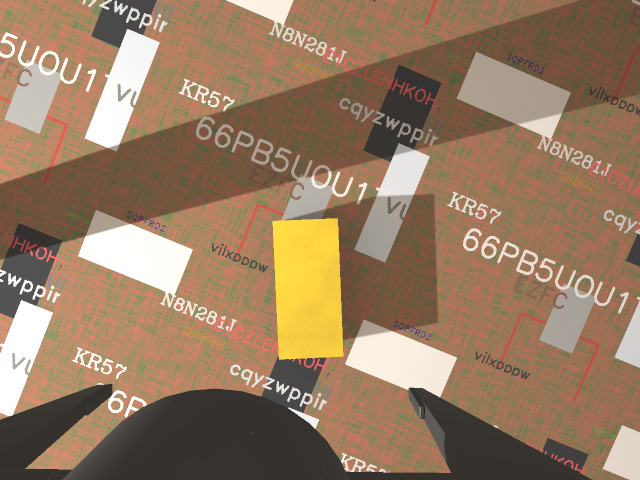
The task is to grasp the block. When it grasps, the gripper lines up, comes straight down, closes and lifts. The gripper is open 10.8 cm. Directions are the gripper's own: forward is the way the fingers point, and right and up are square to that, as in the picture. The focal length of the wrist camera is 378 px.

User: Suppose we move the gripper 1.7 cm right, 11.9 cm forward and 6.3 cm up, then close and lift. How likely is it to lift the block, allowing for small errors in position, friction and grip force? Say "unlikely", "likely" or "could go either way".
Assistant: could go either way

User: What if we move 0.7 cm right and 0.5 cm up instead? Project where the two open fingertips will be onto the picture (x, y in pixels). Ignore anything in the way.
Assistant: (132, 375) and (427, 379)

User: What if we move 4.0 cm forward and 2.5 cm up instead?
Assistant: (159, 299) and (388, 302)

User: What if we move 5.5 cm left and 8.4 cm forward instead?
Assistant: (95, 326) and (279, 328)
